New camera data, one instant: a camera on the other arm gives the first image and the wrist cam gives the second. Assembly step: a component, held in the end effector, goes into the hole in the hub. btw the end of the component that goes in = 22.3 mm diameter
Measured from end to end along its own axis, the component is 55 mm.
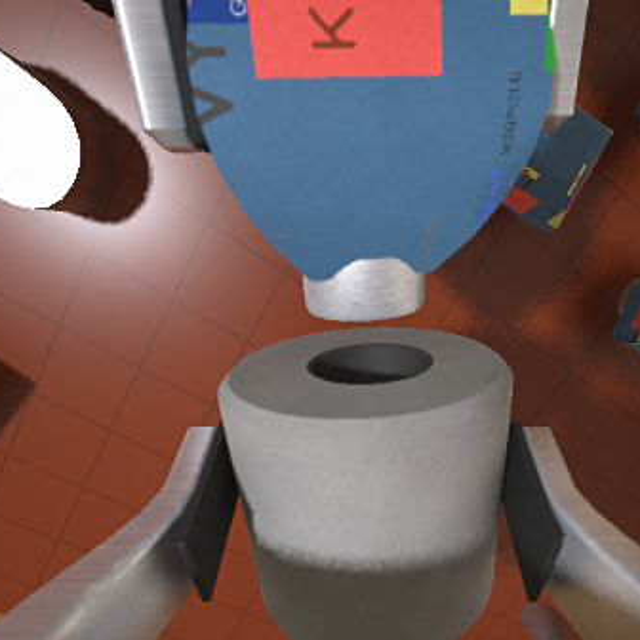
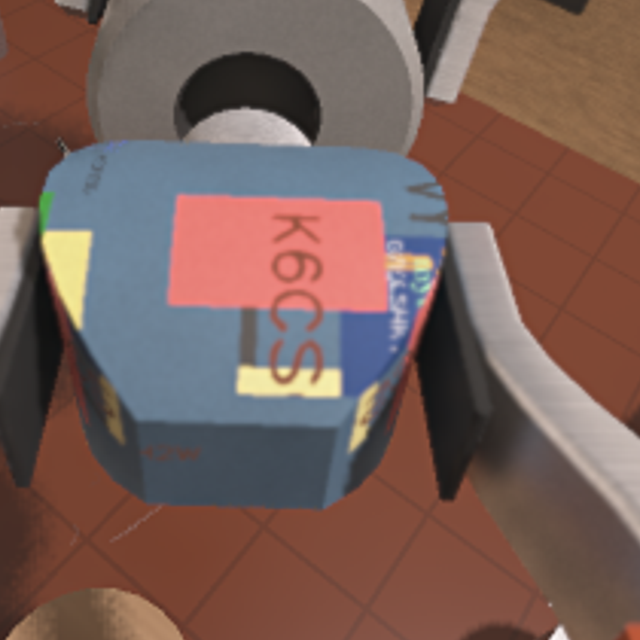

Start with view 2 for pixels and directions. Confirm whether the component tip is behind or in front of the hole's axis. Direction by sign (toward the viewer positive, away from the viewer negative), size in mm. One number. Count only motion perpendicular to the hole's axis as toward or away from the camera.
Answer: -2.1

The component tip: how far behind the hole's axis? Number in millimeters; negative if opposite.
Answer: 2.1

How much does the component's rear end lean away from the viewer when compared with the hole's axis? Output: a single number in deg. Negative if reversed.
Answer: 0
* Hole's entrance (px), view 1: (370, 361)
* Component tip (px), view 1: (365, 306)
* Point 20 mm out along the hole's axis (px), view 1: (364, 250)
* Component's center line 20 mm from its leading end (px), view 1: (359, 184)
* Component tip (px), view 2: (245, 166)
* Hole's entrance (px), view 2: (247, 119)
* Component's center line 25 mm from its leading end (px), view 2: (242, 275)
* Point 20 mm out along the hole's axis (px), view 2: (245, 195)
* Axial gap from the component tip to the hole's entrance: 10.1 mm
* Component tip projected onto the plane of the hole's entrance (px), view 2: (246, 130)
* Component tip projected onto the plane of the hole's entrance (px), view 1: (368, 358)
